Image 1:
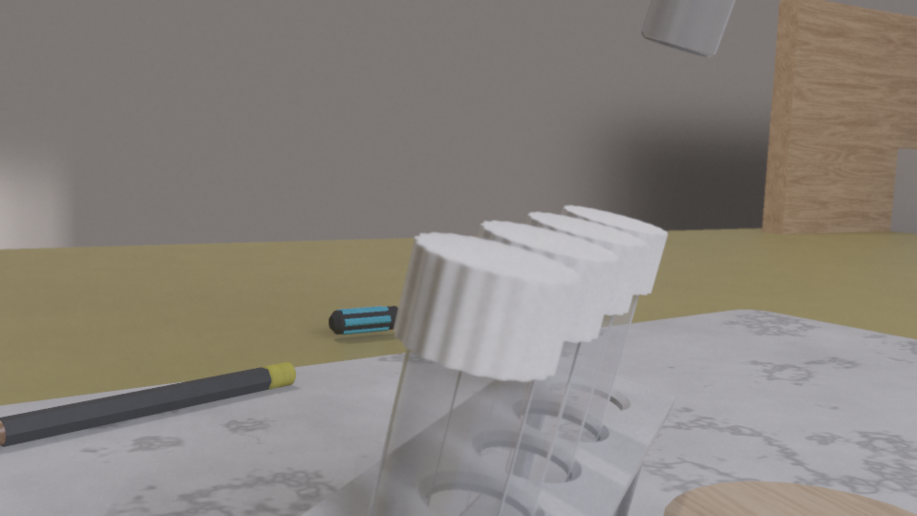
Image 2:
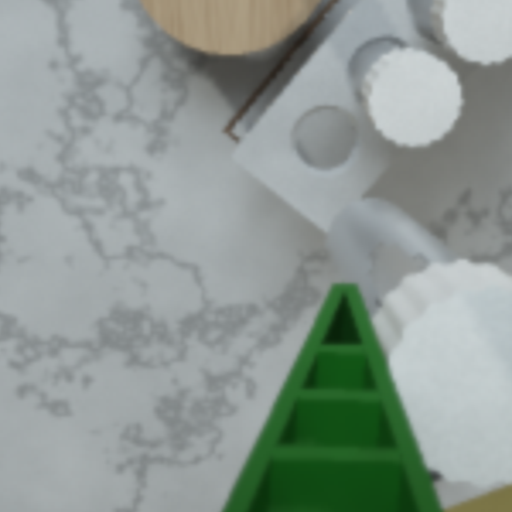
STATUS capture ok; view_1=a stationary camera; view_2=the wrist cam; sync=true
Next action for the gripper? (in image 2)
Tilt the held vial's back end 8 degrees toward the bottom of the picture, pivoting on its tip. Shift the held vial 0.6 mm to the left and 2.1 mm toward the top of the picture. Then push it straight in.

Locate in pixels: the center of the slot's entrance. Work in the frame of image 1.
(587, 391)

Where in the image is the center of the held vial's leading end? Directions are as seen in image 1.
(675, 47)

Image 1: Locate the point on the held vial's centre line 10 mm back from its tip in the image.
(690, 4)

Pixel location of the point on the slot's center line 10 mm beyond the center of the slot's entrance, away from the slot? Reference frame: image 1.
(597, 355)

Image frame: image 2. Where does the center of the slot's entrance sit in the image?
(326, 141)

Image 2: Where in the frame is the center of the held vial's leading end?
(369, 241)

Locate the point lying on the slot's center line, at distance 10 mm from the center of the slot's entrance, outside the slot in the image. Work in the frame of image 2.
(329, 148)

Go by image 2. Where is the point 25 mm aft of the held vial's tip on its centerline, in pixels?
(391, 267)

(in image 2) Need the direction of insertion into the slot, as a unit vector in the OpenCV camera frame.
[0.00, -0.29, 0.96]

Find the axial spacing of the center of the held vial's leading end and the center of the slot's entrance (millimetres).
87.1

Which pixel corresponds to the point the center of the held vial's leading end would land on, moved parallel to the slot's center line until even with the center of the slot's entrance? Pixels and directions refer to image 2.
(327, 147)

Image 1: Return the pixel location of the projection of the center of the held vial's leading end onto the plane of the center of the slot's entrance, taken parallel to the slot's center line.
(581, 388)

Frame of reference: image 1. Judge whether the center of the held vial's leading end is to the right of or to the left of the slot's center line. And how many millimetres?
1.6 mm left

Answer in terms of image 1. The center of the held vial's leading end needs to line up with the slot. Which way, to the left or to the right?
Right
